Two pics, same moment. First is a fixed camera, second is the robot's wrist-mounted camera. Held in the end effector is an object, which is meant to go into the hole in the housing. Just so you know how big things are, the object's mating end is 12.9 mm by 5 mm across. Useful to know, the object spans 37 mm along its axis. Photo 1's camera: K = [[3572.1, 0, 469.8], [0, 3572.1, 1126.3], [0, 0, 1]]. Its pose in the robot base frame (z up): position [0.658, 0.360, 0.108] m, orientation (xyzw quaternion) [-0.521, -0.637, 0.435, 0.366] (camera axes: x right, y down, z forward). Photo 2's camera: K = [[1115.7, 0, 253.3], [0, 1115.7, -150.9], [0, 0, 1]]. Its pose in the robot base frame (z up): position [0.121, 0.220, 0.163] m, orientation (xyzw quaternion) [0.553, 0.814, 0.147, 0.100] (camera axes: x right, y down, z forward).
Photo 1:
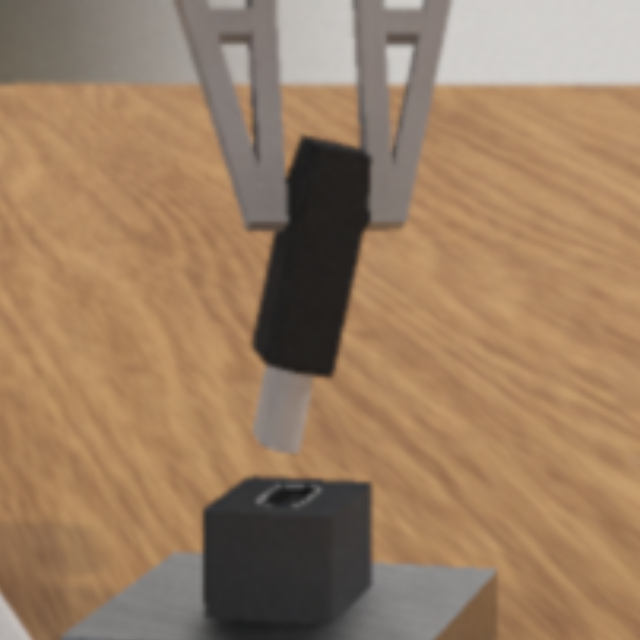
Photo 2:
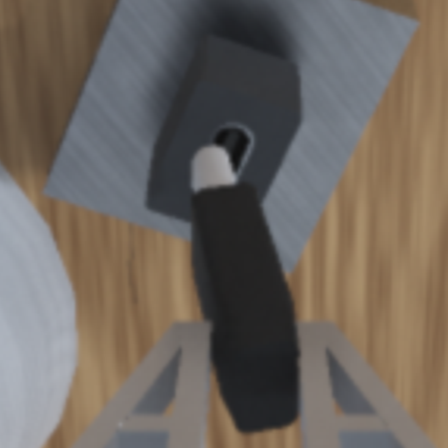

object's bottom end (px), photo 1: (275, 443)
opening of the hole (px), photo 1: (288, 495)
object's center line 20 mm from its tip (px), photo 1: (307, 285)
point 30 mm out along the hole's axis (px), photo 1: (287, 254)
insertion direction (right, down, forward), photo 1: [-0.01, 0.94, 0.35]
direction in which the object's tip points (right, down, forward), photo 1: [-0.22, 0.92, 0.32]
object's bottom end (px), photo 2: (210, 182)
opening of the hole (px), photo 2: (222, 162)
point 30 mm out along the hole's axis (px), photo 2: (216, 310)
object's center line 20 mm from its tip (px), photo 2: (237, 280)
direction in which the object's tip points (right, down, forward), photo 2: [-0.21, -0.35, 0.91]
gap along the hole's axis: 6.4 mm
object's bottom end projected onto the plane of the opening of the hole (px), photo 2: (212, 155)
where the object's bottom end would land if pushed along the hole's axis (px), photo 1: (275, 494)

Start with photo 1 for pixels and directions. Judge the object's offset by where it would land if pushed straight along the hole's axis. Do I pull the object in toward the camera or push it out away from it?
Pull it in toward the camera, 0.9 mm.

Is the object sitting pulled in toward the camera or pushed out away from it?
Pushed out away from the camera, 0.9 mm.

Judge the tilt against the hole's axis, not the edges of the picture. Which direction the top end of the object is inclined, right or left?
It is inclined to the right.

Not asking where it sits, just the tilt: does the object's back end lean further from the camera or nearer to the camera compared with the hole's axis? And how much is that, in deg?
1° further

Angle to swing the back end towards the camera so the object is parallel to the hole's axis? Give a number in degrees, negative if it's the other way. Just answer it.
1

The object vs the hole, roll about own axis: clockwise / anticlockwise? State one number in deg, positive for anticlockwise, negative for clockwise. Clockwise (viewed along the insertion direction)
22

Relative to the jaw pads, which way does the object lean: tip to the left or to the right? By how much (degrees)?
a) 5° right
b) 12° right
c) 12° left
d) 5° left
c

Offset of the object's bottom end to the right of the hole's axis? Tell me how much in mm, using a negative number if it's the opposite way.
-1.7

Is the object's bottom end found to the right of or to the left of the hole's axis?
left
